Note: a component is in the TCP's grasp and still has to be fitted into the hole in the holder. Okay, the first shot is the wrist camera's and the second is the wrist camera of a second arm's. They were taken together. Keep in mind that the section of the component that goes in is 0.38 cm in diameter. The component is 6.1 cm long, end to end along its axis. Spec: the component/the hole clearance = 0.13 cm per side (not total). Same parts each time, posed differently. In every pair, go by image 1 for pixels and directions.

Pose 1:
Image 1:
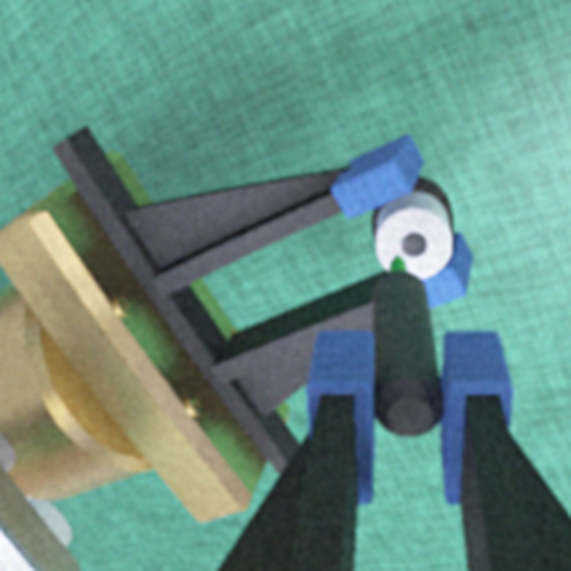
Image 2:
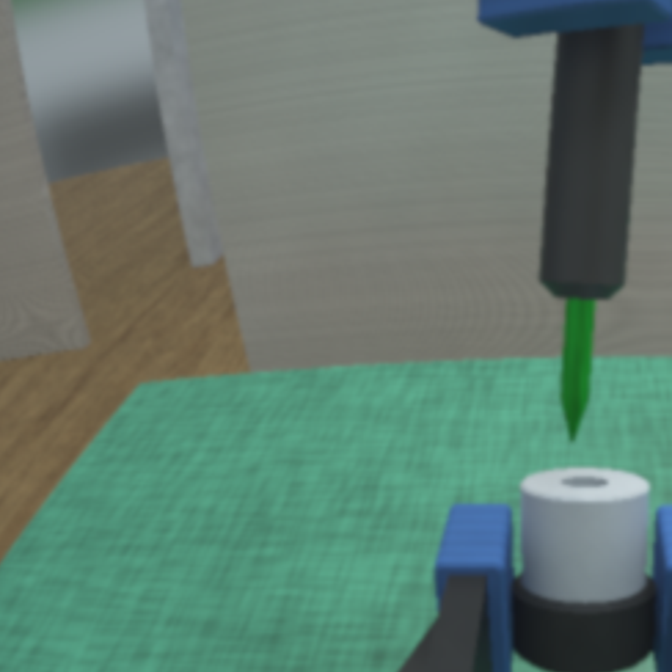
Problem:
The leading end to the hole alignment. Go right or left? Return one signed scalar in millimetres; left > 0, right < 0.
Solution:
-4
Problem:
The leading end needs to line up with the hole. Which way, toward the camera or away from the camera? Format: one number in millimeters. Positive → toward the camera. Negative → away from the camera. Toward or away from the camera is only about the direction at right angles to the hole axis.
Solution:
0
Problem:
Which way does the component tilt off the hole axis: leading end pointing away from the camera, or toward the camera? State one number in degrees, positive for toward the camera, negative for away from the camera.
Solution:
2
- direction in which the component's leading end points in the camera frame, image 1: [-0.07, -0.52, 0.85]

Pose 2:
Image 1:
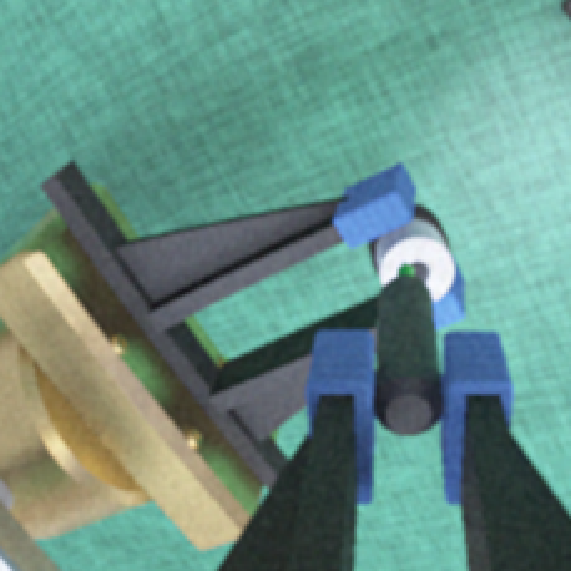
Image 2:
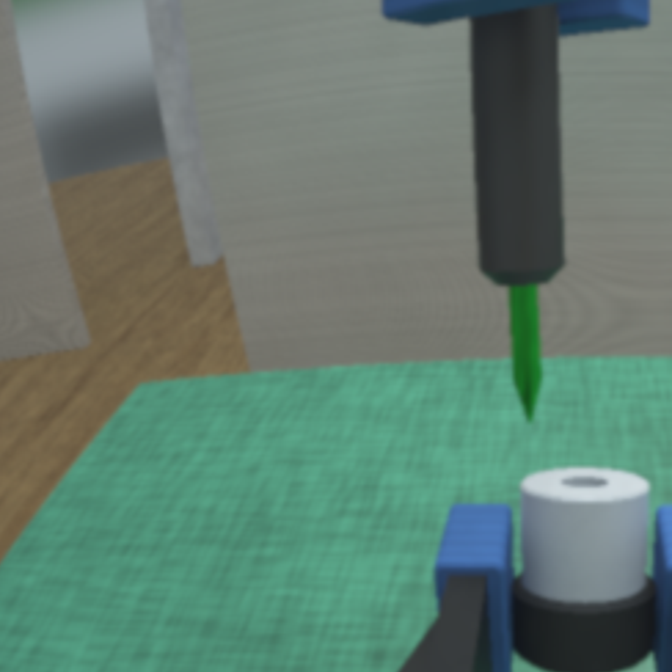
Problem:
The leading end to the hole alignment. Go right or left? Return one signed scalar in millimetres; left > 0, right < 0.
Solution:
-2
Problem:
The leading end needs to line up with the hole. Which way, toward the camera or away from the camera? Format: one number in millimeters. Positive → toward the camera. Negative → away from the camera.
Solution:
-7
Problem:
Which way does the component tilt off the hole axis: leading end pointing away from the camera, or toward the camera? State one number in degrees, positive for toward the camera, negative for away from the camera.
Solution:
-2
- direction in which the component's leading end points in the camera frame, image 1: [-0.04, -0.49, 0.87]

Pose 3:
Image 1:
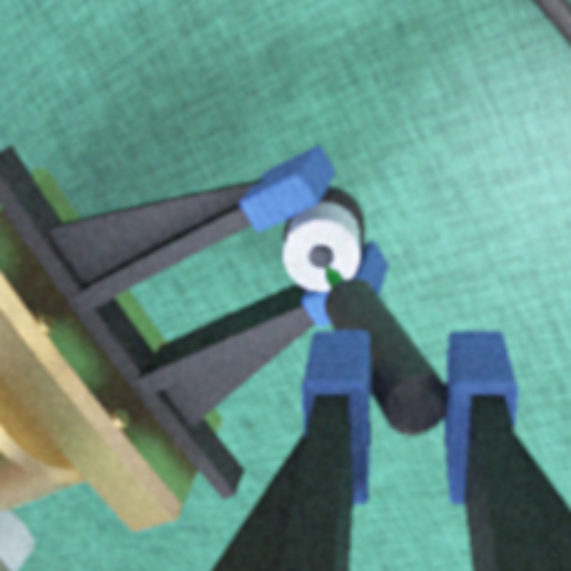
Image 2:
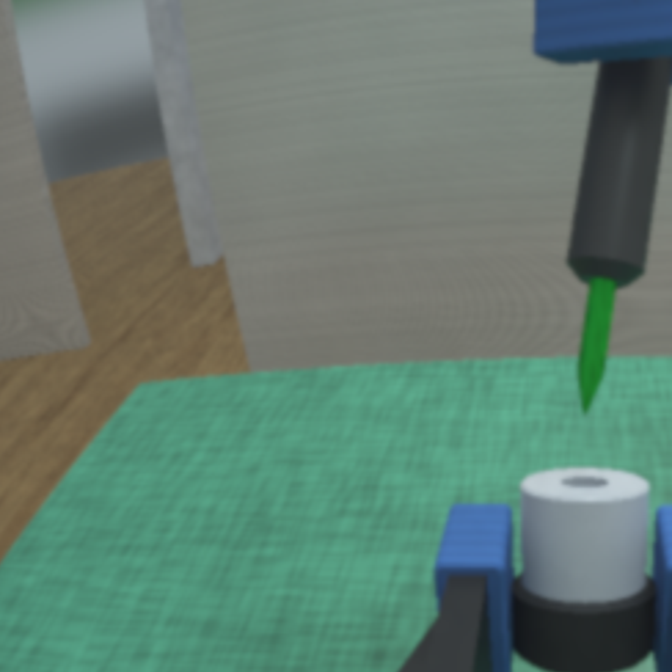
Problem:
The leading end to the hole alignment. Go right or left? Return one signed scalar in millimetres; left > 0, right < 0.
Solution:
1
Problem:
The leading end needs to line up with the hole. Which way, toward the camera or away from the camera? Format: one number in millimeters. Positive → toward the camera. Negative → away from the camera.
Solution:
-1
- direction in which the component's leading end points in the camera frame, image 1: [-0.35, -0.47, 0.81]

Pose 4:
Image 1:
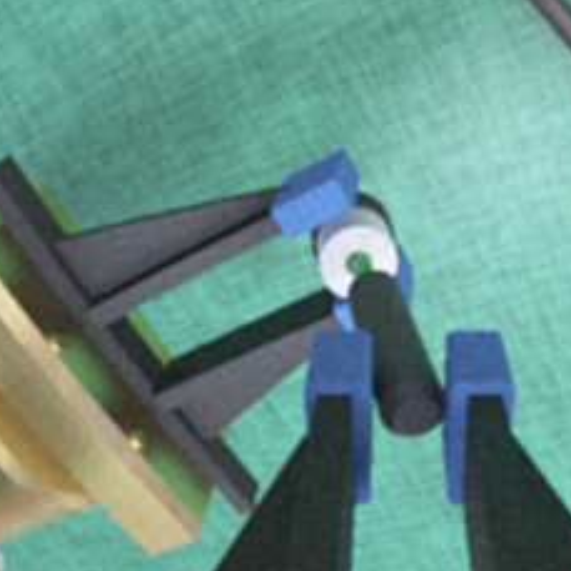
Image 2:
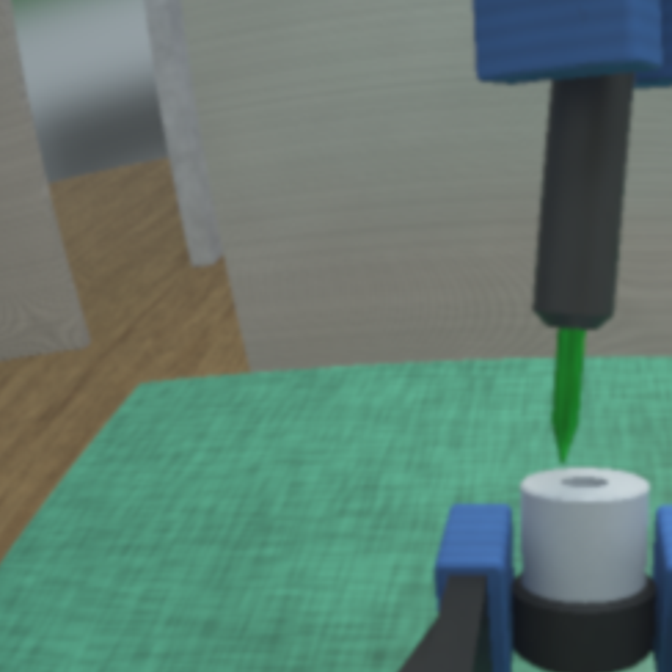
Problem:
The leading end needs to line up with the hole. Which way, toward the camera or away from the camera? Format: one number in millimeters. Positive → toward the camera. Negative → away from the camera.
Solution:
-3
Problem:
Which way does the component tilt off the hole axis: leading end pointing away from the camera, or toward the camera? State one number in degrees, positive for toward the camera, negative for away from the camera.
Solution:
3
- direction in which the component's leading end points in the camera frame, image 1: [-0.22, -0.53, 0.82]

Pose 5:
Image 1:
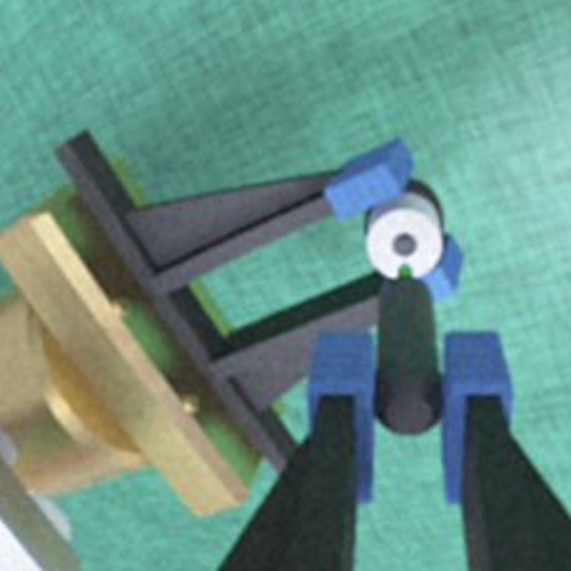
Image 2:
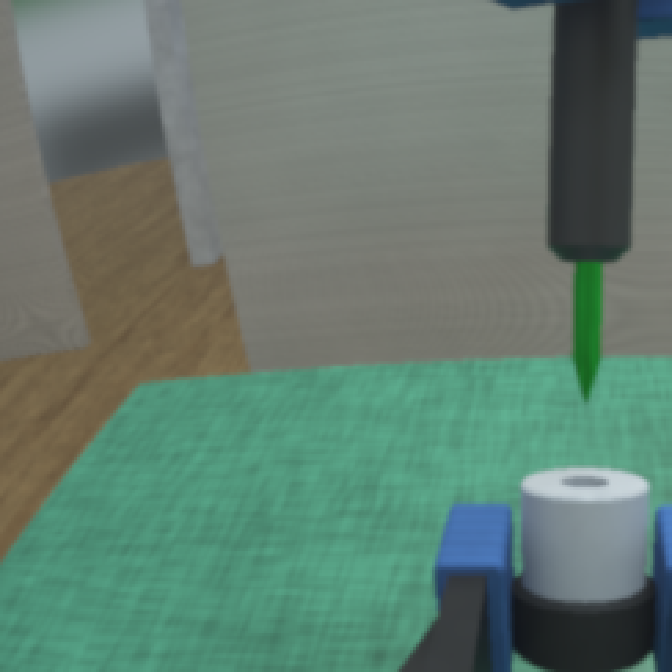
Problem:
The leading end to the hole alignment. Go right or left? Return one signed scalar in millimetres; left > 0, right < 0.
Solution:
0
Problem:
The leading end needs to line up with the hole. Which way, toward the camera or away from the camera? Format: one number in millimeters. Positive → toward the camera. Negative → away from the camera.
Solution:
0
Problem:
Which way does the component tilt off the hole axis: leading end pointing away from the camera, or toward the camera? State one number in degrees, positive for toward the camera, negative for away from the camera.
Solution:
0
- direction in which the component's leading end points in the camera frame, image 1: [-0.04, -0.49, 0.87]
